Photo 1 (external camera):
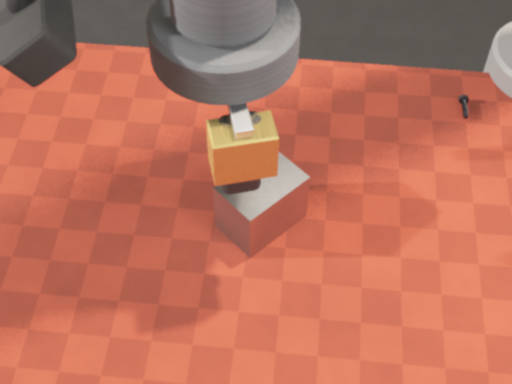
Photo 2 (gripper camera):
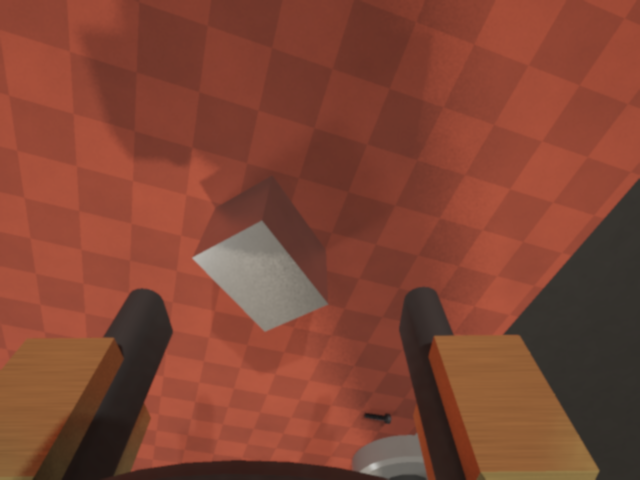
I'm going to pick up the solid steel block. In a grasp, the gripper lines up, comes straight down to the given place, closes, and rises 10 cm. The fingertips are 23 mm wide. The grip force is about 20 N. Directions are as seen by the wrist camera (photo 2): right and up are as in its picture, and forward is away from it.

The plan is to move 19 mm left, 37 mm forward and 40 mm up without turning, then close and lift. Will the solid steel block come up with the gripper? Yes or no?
No
